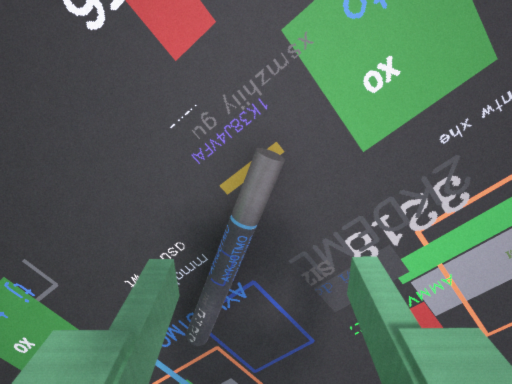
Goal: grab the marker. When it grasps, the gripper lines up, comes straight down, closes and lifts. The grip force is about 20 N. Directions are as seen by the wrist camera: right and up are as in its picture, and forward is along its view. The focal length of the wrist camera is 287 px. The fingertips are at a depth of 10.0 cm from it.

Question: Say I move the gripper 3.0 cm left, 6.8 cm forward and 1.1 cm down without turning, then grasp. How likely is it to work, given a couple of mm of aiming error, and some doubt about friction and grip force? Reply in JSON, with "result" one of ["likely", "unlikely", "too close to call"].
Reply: {"result": "unlikely"}

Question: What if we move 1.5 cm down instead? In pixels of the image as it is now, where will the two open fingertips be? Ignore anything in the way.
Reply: (176, 320) and (349, 319)

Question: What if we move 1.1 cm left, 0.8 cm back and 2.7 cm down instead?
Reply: (135, 367) and (321, 366)

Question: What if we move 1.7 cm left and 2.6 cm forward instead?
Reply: (154, 259) and (291, 258)

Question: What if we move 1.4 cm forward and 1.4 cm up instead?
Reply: (186, 232) and (337, 230)

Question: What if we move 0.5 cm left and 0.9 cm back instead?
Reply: (152, 285) and (341, 283)

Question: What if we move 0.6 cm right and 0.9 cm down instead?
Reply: (195, 304) and (367, 302)

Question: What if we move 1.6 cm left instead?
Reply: (131, 277) and (303, 275)

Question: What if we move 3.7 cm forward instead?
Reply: (198, 254) and (324, 252)
